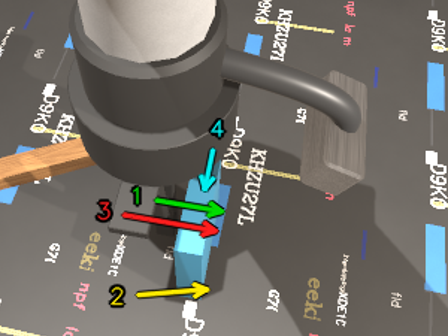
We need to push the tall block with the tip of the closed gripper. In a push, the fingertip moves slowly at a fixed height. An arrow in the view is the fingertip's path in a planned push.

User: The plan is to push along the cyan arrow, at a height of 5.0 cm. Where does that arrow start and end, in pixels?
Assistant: From (212, 150) to (204, 189)

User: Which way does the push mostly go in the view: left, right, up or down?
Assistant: down

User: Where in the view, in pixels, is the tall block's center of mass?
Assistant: (198, 228)

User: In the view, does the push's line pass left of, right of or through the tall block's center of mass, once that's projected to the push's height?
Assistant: Through it

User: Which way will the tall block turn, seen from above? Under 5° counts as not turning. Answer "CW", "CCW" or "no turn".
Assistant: no turn
